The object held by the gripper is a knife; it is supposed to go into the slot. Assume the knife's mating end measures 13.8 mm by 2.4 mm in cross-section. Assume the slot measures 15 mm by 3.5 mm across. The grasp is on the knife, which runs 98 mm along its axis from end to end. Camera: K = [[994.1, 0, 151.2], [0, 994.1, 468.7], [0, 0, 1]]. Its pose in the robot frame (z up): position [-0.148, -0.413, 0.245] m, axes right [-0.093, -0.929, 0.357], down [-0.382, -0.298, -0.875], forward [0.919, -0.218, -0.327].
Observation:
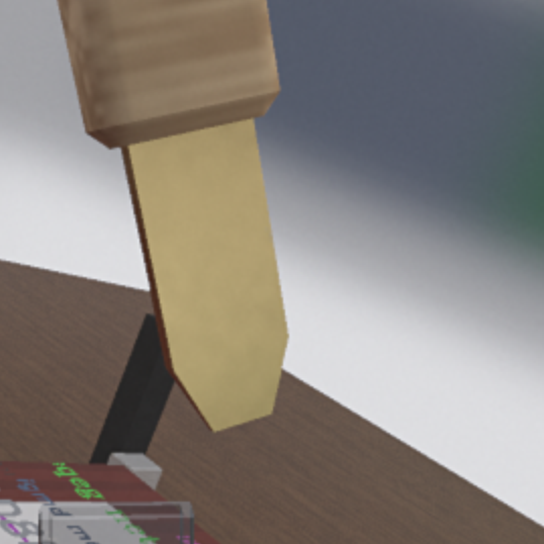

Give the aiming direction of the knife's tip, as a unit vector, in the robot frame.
[-0.09, -0.53, -0.84]
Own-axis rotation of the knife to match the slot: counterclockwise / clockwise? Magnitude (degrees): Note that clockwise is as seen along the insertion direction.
17.8 degrees clockwise
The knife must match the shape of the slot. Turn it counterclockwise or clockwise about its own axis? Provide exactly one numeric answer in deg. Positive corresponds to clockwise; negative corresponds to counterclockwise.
17.8
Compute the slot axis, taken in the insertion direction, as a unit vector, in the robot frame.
[-0.12, -0.35, -0.93]
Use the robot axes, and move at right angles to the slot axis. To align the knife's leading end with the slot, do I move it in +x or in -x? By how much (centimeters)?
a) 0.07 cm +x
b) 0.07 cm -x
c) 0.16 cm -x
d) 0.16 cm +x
d
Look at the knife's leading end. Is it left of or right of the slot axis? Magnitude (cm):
1.39 cm right
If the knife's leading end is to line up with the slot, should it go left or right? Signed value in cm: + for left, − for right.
1.39
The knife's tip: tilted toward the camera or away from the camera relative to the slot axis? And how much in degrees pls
3.0 degrees away
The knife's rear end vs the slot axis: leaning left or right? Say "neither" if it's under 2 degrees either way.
Left
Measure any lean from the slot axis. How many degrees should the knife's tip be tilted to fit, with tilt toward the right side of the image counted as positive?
-11.6°
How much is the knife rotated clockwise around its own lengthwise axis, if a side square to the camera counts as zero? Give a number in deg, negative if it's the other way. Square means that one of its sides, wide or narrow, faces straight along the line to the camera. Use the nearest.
-23.2
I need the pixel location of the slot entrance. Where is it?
(116, 510)
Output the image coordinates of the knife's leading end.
(240, 421)
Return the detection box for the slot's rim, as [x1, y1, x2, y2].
[49, 504, 183, 516]
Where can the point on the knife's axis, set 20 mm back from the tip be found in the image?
(207, 240)
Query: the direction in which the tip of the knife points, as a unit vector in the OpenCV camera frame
[0.20, 0.93, 0.31]
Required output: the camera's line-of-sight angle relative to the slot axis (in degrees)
71.8
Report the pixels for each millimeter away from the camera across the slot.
2.8
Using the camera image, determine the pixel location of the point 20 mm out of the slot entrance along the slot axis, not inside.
(114, 334)
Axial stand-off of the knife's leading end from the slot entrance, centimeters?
1.04 cm
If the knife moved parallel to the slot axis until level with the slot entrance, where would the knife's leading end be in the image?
(238, 511)
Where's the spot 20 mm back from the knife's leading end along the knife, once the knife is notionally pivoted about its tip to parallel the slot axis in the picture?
(245, 236)
